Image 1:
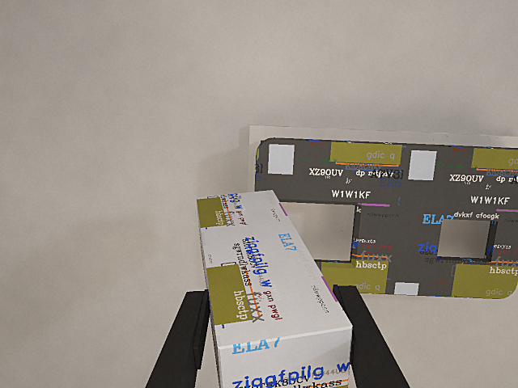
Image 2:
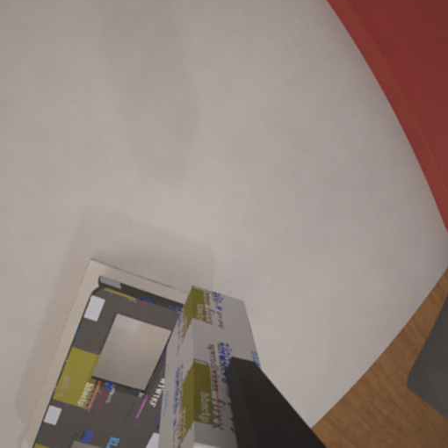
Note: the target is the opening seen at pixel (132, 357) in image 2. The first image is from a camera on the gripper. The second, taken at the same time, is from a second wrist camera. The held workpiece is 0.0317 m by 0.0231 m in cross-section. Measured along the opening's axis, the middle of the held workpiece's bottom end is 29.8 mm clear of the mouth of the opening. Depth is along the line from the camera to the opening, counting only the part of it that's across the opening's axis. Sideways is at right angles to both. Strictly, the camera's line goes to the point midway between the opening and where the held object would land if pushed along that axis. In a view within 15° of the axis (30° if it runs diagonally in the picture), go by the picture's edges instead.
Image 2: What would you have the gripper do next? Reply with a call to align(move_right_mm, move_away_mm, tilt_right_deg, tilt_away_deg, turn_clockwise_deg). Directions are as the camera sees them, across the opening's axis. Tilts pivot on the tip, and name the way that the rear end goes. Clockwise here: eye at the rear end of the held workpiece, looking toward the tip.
align(-37.1, 17.5, 15, -2, 5)
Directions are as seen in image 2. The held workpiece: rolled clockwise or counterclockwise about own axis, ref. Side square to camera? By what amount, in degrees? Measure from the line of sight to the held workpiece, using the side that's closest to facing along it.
Clockwise, 24.3°
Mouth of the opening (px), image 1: (315, 234)
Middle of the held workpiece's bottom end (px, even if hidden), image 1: (236, 218)
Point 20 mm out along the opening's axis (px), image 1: (320, 248)
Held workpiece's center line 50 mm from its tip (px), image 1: (258, 286)
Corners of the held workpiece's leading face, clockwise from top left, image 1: (197, 198), (271, 190), (272, 237), (201, 245)
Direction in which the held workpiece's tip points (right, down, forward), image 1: [-0.19, -0.38, 0.91]
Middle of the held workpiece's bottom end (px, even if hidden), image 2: (204, 323)
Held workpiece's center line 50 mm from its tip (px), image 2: (209, 400)
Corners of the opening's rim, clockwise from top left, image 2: (117, 315), (174, 333), (145, 395), (90, 380)
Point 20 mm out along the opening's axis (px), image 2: (136, 377)
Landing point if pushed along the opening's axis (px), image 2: (188, 300)
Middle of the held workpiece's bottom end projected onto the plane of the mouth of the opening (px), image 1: (239, 201)
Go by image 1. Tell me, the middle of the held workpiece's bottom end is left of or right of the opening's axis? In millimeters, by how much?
Left, 35.0 mm
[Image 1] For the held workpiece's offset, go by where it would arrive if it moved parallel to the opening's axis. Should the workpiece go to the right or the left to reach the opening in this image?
The right
